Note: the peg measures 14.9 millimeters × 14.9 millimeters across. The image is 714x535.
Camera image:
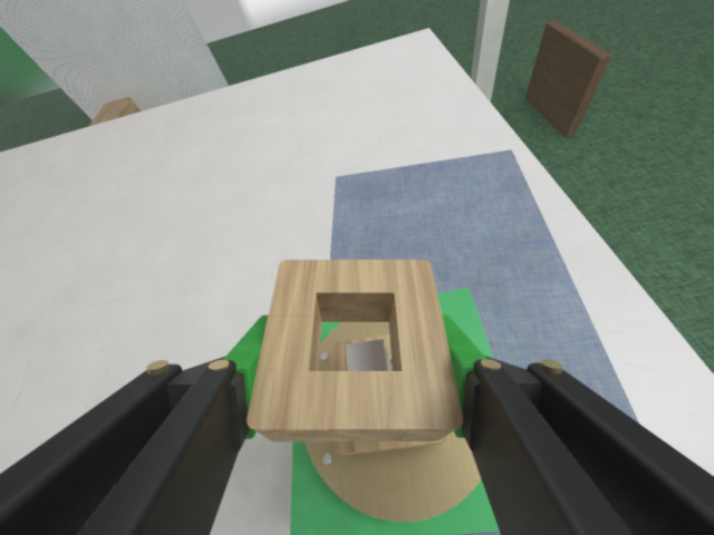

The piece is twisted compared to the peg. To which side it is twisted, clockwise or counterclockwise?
Clockwise
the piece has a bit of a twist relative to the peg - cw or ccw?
cw
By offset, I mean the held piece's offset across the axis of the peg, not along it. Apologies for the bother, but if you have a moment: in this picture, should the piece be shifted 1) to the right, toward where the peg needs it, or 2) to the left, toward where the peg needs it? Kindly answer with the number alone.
1
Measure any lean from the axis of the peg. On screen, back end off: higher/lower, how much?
Higher, 4.8°
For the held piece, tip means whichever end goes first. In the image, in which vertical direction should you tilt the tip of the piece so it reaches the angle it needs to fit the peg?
Up
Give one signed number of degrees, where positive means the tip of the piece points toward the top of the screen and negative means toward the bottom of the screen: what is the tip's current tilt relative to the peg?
-4.8
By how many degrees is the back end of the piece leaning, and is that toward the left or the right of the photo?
11.1°, toward the right.
